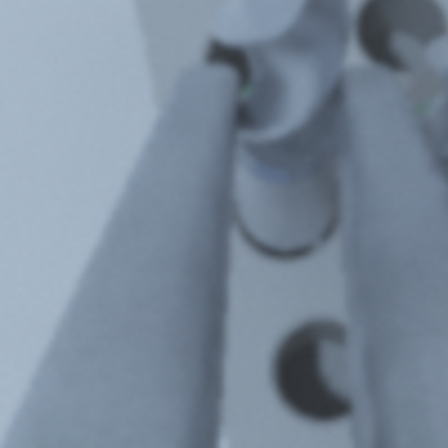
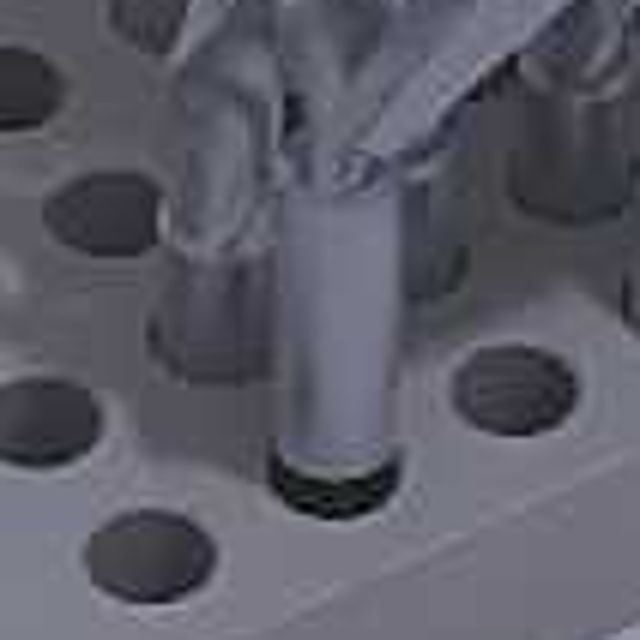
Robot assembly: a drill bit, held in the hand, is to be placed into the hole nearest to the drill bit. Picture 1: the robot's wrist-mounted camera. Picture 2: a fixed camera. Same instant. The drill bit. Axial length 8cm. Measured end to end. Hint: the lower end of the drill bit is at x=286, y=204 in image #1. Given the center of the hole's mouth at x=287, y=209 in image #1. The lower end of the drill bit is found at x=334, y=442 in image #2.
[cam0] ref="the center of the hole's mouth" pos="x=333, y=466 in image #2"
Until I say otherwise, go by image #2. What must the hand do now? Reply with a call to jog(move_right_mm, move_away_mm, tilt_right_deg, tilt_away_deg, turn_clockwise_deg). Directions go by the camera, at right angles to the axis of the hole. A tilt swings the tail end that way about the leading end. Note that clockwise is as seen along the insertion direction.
jog(-0.1, 0.0, 0, 0, 0)
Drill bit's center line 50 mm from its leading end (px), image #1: x=282, y=83
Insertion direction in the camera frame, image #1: [0.00, 0.35, 0.94]
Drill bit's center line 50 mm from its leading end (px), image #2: x=341, y=35
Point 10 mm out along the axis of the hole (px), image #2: x=334, y=389
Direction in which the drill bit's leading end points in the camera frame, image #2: [0.02, 0.62, 0.78]
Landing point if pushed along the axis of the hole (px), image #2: x=334, y=466
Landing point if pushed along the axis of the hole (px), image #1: x=287, y=209
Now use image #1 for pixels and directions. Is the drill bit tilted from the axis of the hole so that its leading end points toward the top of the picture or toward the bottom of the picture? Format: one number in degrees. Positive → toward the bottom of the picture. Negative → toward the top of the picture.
0.3
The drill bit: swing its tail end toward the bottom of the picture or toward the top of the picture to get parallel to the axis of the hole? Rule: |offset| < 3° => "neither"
neither
